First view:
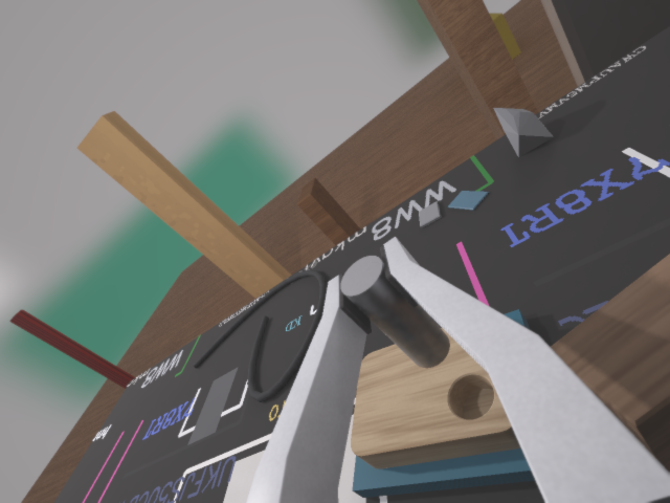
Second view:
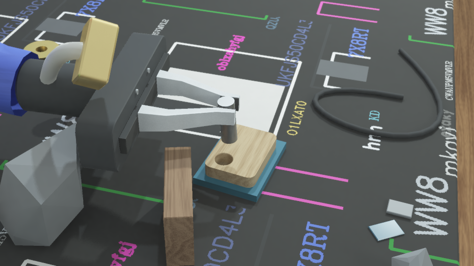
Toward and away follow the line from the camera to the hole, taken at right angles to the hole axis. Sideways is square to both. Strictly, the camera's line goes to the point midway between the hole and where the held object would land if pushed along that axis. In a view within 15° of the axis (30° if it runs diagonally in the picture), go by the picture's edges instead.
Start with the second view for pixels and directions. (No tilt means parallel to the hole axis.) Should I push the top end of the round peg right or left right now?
Right
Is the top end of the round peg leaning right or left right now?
Left
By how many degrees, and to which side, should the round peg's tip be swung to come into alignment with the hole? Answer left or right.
5 degrees, left
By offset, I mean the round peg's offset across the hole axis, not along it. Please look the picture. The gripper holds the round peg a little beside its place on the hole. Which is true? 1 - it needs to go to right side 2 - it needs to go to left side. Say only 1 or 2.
2
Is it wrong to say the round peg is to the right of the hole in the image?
No
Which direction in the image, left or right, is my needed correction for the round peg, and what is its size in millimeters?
Left, 5.0 mm
